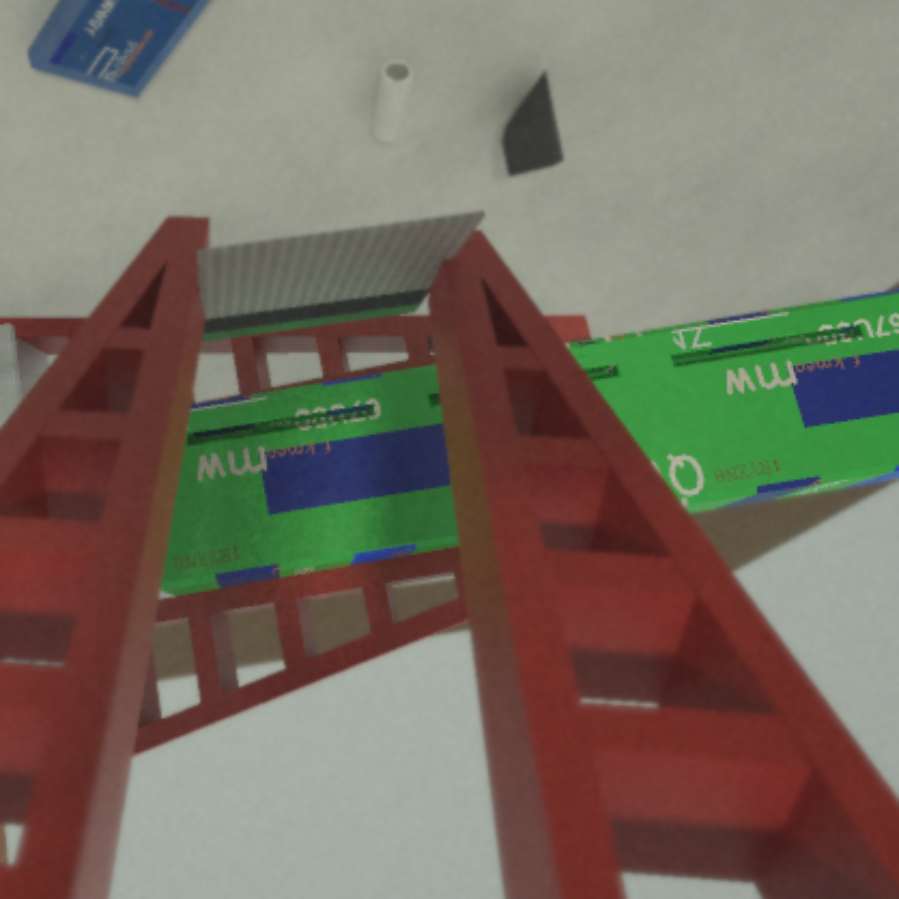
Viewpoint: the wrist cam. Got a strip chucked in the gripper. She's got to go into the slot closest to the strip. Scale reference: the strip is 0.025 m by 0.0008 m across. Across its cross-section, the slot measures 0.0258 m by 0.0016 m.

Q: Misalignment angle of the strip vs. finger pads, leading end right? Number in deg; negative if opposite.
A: -3.7
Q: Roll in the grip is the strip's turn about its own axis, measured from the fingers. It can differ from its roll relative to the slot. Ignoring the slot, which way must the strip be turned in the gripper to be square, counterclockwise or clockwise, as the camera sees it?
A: It must be turned clockwise in the gripper.
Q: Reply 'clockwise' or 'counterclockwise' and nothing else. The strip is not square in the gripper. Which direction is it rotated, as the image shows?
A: counterclockwise
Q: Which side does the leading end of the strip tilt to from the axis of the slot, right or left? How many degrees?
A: 3.4° left
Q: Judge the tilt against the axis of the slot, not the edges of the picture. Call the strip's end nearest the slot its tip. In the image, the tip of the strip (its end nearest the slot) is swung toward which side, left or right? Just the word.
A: left
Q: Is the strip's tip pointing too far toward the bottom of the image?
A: No
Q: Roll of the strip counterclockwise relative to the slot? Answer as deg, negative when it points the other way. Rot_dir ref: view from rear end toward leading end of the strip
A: -0.6
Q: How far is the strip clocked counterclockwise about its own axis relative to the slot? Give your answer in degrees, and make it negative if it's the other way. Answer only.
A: -0.6
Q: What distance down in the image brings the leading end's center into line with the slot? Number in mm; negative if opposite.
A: 6
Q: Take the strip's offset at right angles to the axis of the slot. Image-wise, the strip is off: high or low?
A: High
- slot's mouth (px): (280, 424)
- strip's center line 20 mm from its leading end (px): (325, 276)
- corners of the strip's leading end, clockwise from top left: (202, 335), (411, 306), (412, 312), (203, 341)
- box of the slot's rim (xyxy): [186, 403, 375, 444]
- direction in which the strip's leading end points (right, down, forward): [-0.01, 0.21, 0.98]
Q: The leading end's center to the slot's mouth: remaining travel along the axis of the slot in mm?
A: Can't tell exactly from nearly end-on: roughly 18 to 34 mm. A look from the side would help.
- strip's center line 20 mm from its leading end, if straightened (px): (313, 264)
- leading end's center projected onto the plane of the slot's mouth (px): (302, 378)
